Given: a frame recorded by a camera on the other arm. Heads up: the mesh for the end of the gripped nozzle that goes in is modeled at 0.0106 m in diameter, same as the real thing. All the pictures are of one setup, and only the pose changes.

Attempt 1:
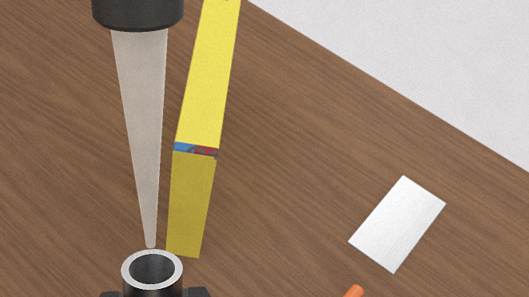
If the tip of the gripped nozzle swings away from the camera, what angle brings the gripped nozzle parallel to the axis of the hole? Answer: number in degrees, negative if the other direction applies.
0

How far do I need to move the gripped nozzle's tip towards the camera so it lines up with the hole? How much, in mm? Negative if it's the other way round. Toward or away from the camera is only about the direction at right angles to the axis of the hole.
0.0

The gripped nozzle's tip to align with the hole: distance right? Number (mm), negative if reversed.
0.0
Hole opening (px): (151, 268)
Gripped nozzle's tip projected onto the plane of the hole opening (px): (151, 268)
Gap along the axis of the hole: 7.2 mm

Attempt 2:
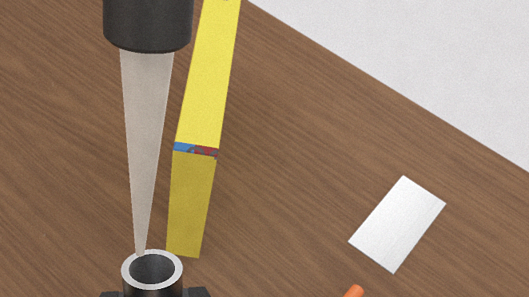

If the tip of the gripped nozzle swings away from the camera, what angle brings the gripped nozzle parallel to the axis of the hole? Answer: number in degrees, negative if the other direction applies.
-1

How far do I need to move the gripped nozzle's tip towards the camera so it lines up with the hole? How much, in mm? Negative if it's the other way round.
+2.0

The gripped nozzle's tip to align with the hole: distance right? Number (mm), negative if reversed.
+2.7
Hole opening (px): (151, 268)
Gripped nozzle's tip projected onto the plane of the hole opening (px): (140, 264)
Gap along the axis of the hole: 3.3 mm

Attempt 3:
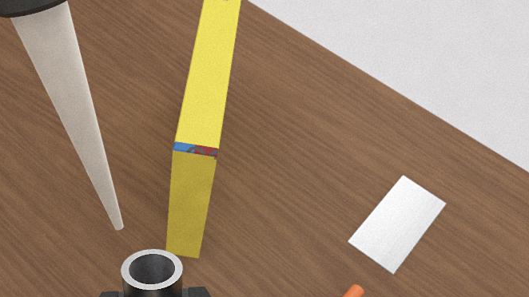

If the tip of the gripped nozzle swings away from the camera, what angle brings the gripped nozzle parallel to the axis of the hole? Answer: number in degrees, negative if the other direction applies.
-1

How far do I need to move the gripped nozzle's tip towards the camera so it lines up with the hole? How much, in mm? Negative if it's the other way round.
+2.5

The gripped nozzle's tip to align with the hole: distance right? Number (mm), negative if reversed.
+7.1
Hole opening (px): (151, 268)
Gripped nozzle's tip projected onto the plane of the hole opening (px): (122, 264)
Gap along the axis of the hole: 11.5 mm
